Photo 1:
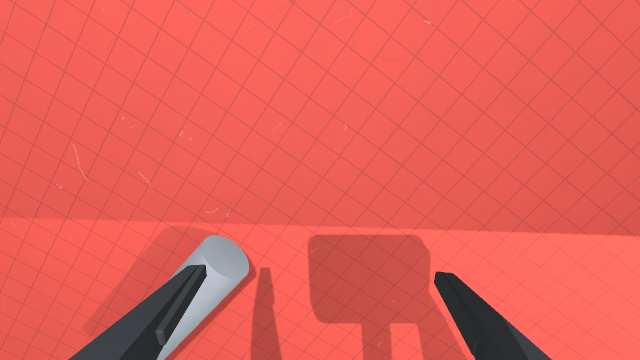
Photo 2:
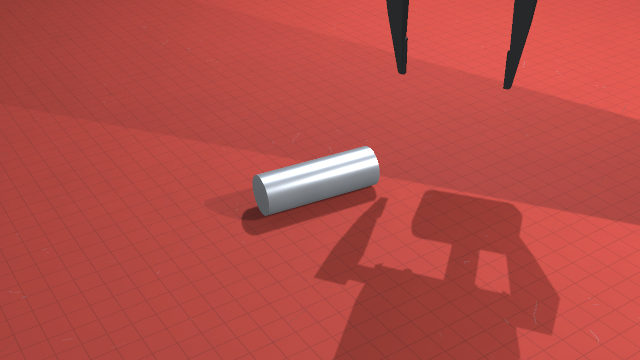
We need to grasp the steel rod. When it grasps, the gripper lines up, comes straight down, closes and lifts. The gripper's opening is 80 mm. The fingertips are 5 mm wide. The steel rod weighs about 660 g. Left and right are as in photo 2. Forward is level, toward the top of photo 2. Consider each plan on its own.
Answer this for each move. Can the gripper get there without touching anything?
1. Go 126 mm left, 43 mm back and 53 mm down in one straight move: Yes.
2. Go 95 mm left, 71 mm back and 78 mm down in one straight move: No.
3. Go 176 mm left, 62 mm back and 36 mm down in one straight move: Yes.
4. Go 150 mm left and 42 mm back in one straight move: Yes.
